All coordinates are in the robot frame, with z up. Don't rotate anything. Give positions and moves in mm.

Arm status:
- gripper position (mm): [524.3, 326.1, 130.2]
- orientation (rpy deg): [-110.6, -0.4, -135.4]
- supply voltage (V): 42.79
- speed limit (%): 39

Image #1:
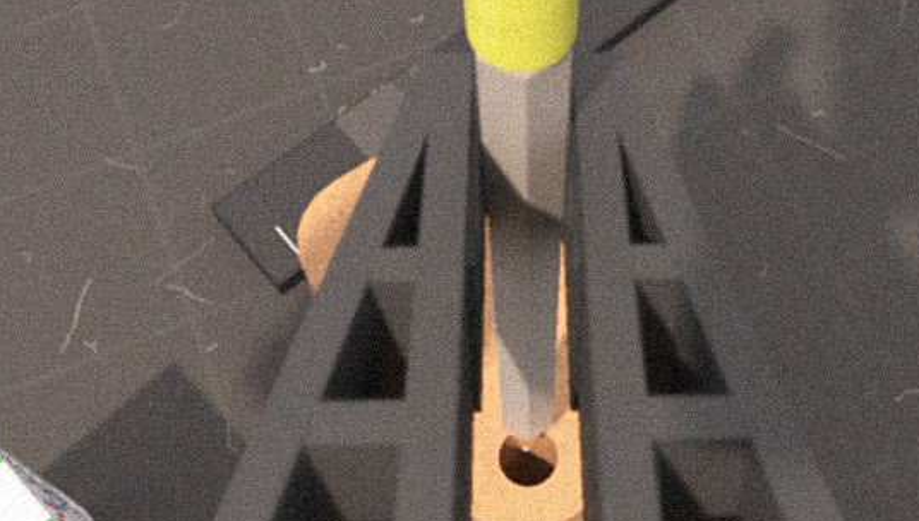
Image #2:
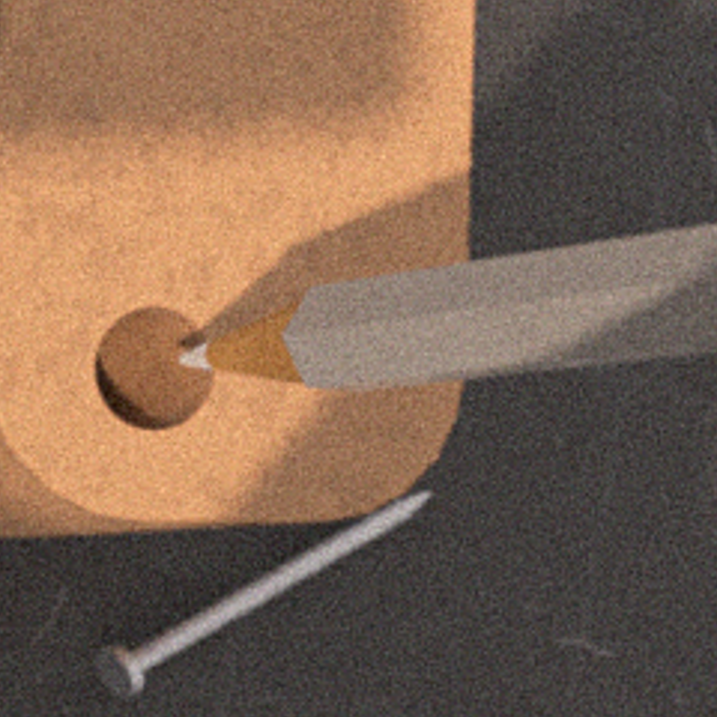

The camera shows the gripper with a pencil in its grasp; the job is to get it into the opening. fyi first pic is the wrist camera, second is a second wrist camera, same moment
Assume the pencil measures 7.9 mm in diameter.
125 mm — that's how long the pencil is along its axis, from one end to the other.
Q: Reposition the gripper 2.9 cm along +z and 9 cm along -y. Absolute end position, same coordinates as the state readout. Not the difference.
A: [524.3, 236.1, 159.2]
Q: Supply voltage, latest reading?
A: 42.79 V
